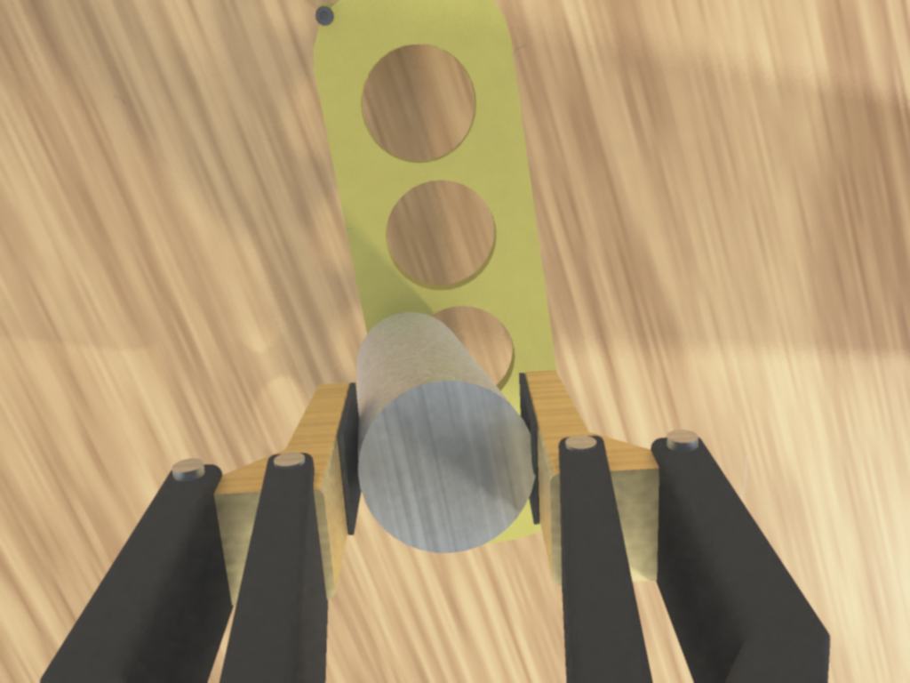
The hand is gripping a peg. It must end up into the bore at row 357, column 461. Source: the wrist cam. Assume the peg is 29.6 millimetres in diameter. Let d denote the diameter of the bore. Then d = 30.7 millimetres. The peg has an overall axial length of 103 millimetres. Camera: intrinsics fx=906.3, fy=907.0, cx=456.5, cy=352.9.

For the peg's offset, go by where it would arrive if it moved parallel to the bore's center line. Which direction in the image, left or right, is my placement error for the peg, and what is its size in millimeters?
Left, 15 mm

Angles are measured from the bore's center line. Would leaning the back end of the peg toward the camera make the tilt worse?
Yes

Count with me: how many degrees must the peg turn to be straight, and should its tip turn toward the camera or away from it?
7.6 degrees, toward the camera.

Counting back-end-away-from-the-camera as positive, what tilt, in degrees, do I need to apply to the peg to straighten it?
7.6 degrees

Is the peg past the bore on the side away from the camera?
No

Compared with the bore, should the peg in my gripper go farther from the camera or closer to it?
It should go farther from the camera.

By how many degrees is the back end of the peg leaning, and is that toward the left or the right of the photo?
4.4°, toward the right.

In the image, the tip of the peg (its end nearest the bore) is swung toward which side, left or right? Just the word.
left
